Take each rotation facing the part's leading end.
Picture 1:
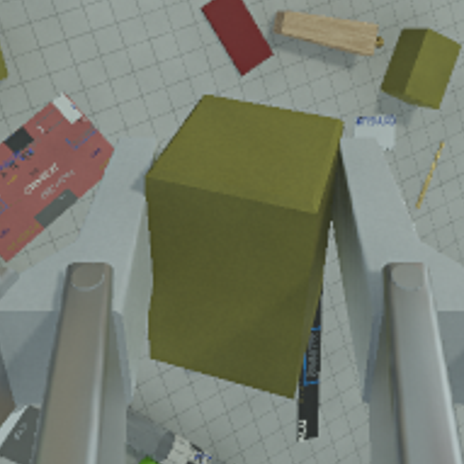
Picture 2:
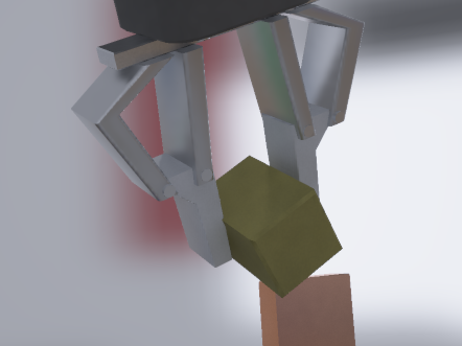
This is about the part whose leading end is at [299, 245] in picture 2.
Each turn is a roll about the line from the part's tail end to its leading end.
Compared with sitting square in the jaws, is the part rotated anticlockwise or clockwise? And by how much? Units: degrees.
16 degrees anticlockwise
